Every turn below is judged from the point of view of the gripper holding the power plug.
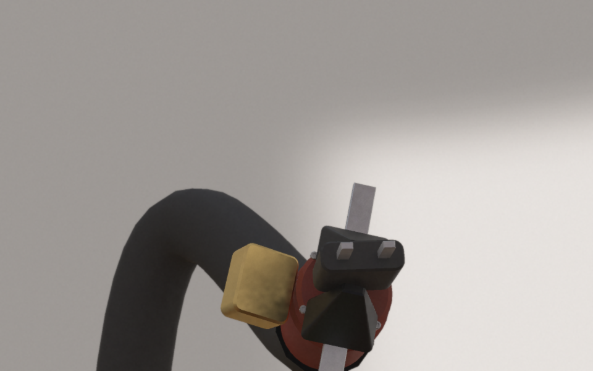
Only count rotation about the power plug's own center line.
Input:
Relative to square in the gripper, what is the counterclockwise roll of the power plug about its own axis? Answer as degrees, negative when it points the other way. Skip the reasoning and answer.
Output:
-14
